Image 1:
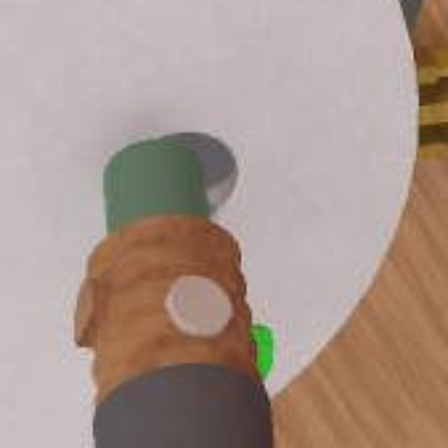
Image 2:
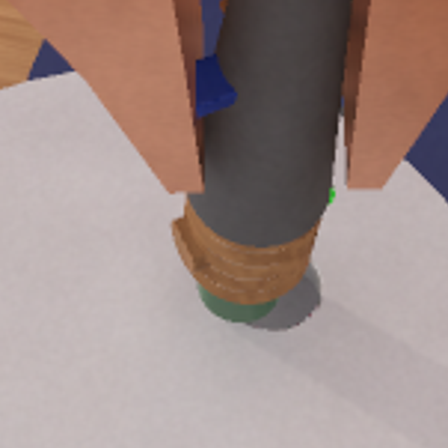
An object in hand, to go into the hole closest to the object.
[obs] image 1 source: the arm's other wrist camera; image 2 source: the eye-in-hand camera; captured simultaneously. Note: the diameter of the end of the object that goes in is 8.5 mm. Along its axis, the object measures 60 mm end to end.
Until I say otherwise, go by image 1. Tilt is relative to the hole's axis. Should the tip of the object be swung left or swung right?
It should be swung left.

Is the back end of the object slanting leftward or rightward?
It slants leftward.

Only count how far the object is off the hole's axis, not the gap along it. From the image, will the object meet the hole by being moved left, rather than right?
No

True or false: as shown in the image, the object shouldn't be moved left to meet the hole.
True

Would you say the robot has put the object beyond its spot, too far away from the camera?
No

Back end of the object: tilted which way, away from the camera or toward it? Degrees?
Away from the camera, 11°

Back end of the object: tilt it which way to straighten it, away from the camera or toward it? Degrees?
Toward the camera, 11°

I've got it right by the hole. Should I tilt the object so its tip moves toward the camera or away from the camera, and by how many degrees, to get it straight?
Tip away from the camera, 11°
